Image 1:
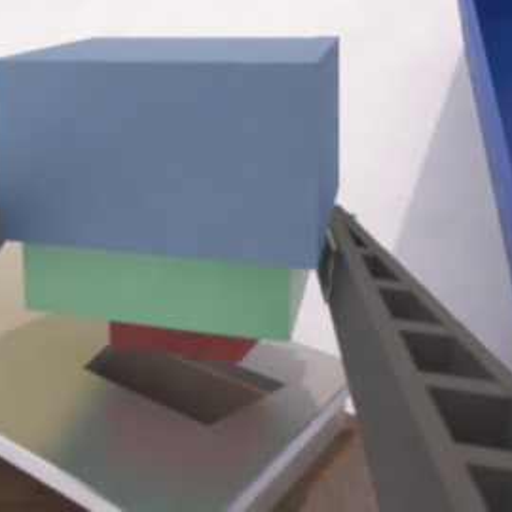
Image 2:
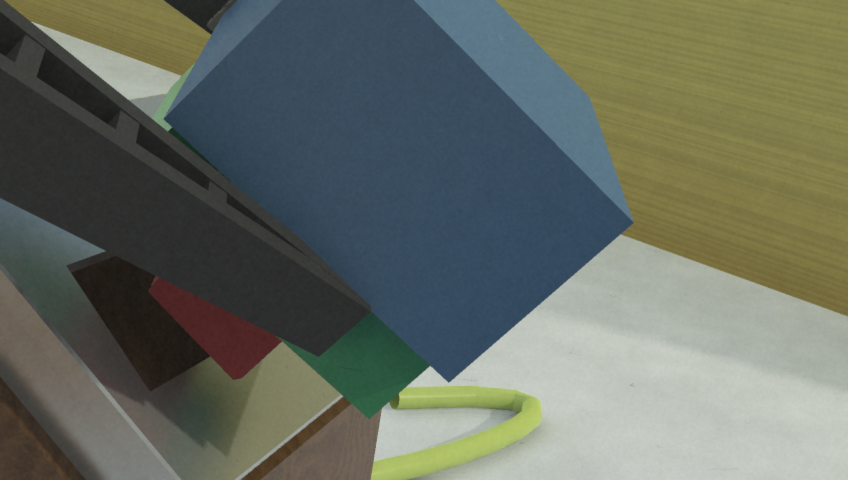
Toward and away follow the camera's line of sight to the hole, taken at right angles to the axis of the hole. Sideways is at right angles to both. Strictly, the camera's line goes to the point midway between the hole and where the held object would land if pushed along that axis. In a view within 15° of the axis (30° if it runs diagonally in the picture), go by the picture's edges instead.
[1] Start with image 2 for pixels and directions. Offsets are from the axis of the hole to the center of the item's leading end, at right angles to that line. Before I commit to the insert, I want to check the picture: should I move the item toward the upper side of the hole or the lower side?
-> Move it toward the upper side in the picture.

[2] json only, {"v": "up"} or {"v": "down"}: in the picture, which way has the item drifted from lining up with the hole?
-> {"v": "down"}

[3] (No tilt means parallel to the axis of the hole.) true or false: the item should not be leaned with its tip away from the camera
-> false

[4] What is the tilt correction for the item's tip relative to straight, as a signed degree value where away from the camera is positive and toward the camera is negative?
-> +4°

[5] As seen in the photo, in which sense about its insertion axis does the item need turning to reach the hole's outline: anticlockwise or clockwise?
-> clockwise

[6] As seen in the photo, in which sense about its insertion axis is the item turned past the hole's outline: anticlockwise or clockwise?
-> anticlockwise

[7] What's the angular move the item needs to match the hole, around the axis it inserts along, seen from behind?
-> 19 degrees clockwise
